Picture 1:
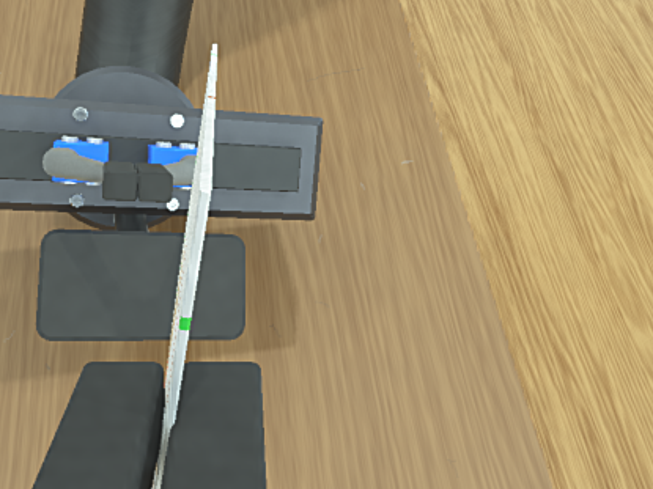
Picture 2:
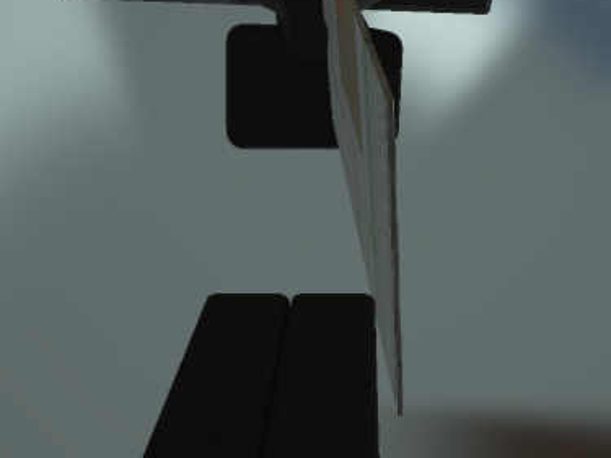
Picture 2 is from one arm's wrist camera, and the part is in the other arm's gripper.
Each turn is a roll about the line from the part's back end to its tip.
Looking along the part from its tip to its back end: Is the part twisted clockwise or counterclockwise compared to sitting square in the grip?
counterclockwise
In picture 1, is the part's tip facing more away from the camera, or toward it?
away
